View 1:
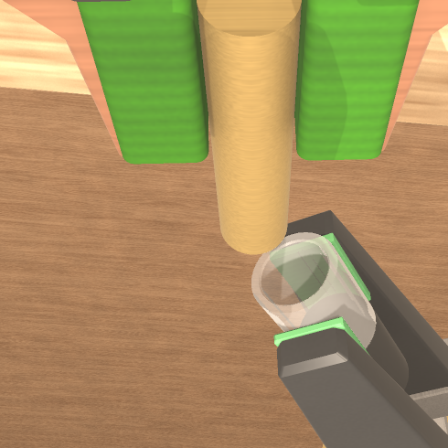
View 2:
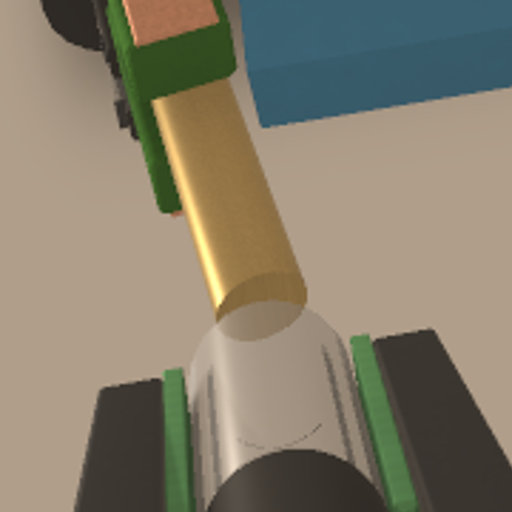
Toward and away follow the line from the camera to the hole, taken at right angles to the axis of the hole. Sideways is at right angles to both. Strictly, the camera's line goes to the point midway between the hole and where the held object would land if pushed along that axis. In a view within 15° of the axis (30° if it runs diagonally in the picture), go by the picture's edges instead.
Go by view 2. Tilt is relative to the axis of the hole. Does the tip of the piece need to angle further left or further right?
Further left

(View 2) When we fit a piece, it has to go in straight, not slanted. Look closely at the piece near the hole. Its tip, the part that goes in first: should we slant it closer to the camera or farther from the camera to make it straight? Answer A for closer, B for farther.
A

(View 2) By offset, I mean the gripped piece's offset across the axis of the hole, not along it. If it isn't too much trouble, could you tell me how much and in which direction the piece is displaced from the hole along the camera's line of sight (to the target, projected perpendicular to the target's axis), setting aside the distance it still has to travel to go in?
0.8 mm away from the camera

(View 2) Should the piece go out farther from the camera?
No
